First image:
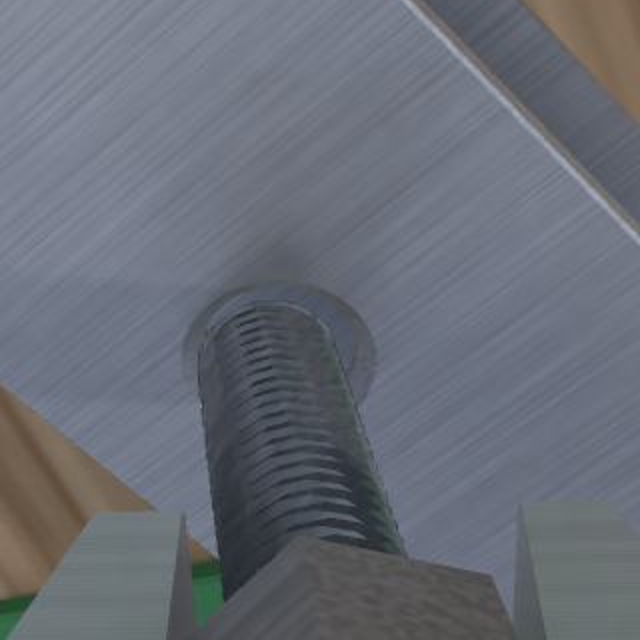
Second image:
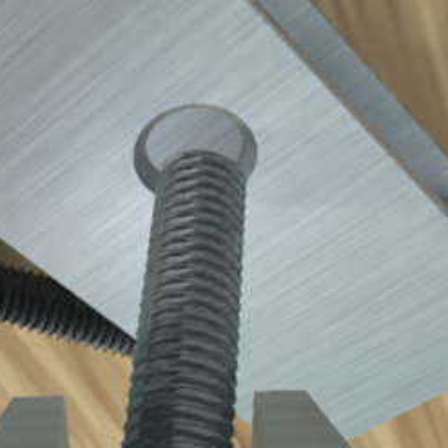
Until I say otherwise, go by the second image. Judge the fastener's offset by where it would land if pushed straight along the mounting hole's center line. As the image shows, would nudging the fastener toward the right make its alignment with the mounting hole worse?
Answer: Yes

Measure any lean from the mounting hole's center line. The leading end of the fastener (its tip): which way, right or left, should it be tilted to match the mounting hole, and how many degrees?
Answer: Left, 8°

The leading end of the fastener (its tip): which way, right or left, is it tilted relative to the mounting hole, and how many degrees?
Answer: Right, 8°

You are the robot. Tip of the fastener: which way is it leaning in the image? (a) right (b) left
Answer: a

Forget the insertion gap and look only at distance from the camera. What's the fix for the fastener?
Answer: Move it toward the camera.

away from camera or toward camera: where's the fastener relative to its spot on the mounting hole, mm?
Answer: away from camera, 1.8 mm

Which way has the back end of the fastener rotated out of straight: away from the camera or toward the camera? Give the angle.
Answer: Away from the camera, 12°

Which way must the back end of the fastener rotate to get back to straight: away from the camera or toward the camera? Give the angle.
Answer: Toward the camera, 12°

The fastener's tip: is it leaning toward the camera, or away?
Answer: toward
